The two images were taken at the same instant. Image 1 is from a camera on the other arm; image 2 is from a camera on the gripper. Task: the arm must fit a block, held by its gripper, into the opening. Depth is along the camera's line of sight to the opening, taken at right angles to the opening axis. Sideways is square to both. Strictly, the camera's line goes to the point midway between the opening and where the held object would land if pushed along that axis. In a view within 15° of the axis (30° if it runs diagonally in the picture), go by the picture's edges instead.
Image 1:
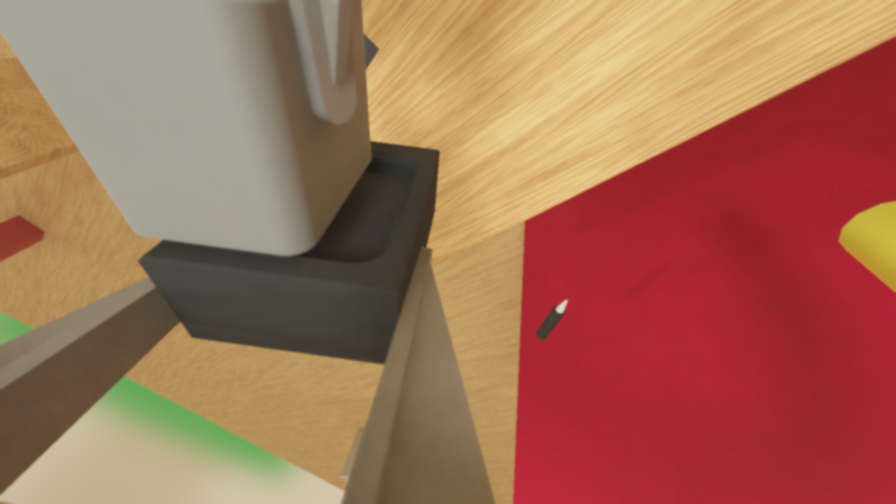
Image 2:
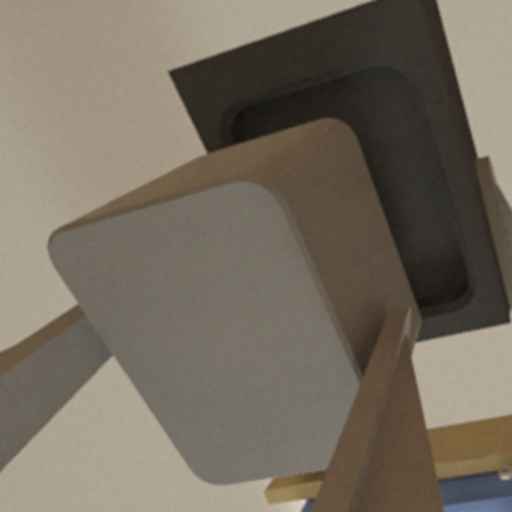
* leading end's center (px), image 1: (277, 186)
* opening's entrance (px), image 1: (331, 188)
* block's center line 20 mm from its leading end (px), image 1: (257, 116)
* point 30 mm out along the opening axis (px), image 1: (314, 82)
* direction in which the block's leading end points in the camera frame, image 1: [-0.09, 0.76, 0.65]
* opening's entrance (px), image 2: (354, 214)
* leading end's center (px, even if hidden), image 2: (310, 252)
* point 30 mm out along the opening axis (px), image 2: (317, 265)
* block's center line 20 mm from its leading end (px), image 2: (282, 288)
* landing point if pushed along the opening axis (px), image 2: (312, 249)
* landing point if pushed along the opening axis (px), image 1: (278, 192)

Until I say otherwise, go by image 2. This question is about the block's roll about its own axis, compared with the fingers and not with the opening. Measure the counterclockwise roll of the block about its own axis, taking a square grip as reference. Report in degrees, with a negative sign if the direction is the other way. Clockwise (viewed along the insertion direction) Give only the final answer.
22

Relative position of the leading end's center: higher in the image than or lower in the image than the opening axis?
lower

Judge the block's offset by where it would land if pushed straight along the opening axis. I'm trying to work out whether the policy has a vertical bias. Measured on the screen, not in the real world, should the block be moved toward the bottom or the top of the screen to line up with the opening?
Top
